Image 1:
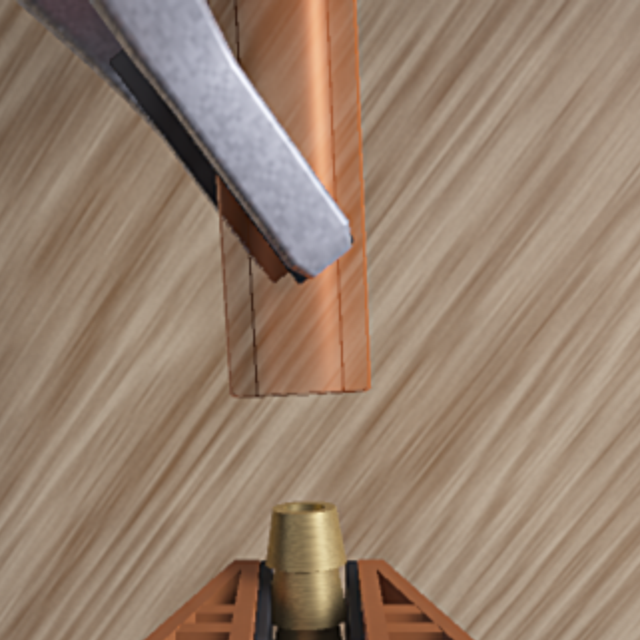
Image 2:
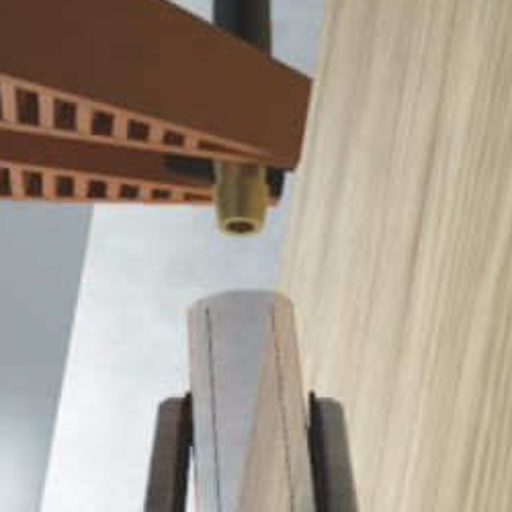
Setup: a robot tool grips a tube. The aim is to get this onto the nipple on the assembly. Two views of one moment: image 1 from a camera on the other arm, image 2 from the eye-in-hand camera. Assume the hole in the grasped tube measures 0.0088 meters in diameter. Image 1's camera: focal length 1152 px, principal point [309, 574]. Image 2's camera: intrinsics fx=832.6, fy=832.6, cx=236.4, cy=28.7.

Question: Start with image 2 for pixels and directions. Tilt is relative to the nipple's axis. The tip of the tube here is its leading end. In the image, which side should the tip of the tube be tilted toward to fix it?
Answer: Right
